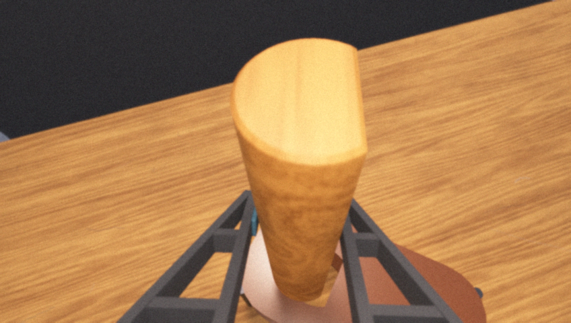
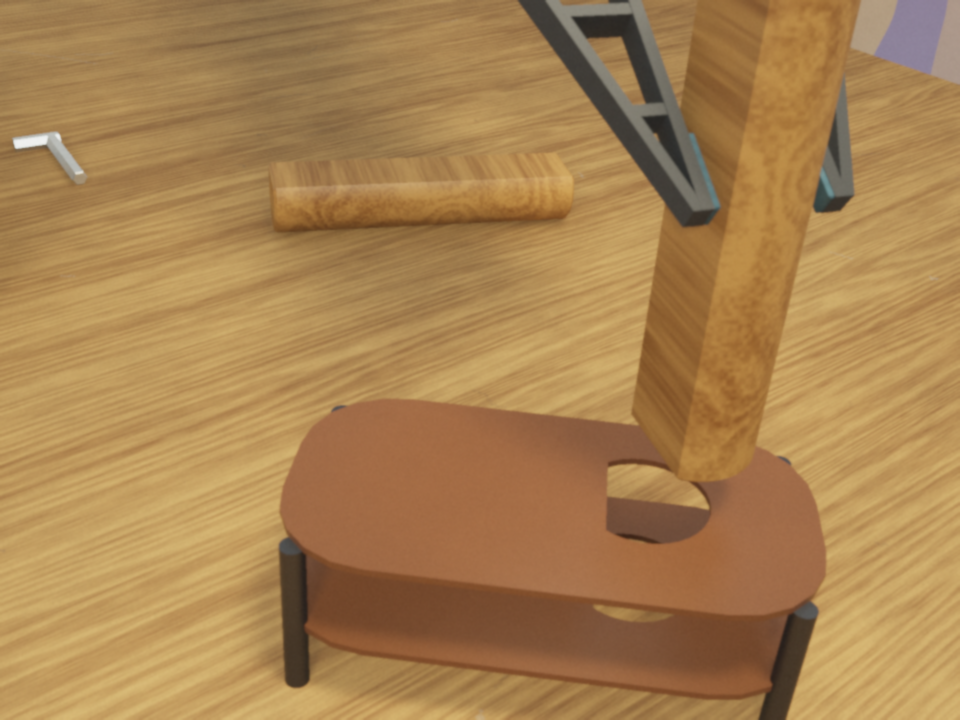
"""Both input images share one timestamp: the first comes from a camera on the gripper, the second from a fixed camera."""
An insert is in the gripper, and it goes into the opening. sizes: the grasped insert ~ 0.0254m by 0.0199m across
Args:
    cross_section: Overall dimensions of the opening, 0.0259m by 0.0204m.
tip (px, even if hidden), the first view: (302, 269)
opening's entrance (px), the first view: (318, 275)
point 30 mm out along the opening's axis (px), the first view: (323, 255)
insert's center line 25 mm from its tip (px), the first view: (304, 250)
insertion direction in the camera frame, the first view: [0.01, 0.53, 0.85]
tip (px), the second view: (686, 443)
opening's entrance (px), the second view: (645, 499)
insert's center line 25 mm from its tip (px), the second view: (708, 332)
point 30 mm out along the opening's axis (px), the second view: (667, 371)
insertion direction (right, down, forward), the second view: [-0.06, 0.84, 0.54]
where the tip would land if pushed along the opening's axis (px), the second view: (677, 491)
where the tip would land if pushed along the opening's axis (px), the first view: (302, 276)

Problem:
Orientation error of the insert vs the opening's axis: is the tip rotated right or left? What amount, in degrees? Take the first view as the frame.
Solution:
0°

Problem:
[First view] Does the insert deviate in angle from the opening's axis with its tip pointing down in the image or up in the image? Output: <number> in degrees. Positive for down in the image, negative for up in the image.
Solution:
0

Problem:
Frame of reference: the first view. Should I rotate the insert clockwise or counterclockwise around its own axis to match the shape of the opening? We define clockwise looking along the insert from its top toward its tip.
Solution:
clockwise

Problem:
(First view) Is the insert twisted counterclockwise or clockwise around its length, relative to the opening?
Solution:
counterclockwise

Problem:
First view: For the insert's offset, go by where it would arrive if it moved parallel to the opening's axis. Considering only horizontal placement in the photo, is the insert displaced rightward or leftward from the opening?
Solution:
It's displaced leftward.

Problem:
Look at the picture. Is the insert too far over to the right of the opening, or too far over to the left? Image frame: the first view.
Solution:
left

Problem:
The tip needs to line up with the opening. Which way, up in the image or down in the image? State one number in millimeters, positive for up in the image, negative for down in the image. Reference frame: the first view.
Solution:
0.3

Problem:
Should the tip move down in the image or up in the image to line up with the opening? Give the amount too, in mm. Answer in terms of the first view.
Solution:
0.3 mm up
